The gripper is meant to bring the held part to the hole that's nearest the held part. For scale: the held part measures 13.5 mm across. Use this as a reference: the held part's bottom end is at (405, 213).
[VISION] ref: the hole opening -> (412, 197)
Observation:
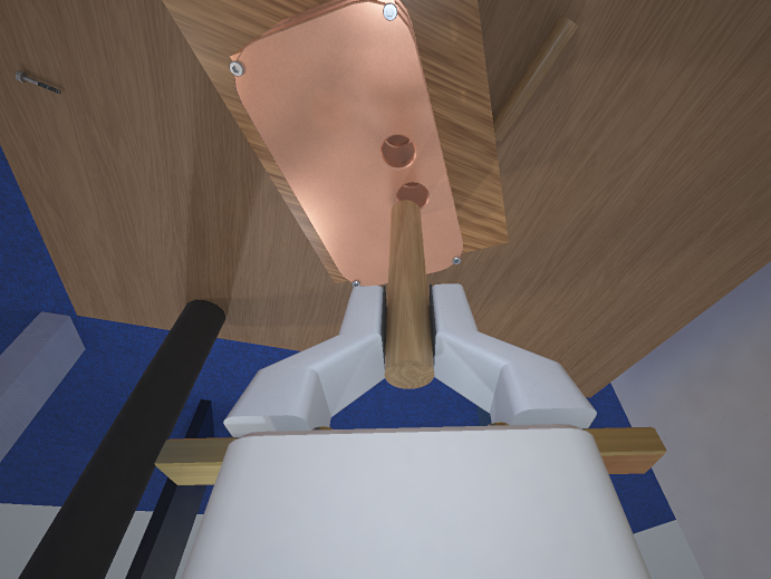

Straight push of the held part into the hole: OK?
Not yet. Tilt the held part's tail end 2° farther from the camera, pivoting on its tip. Move the held part 3.4 mm right and 4.3 mm closer to the camera. Then push it straight in.
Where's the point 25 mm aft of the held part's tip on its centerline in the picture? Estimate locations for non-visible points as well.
(406, 246)
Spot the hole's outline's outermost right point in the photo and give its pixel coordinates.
(427, 196)
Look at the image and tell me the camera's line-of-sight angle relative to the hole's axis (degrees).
31
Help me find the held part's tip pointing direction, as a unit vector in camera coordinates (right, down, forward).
[-0.02, -0.66, 0.75]
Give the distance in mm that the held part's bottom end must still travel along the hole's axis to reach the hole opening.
6.3 mm
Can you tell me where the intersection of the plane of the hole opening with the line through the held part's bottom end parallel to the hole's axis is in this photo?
(405, 205)
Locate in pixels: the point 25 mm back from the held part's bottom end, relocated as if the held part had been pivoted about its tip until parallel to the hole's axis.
(406, 248)
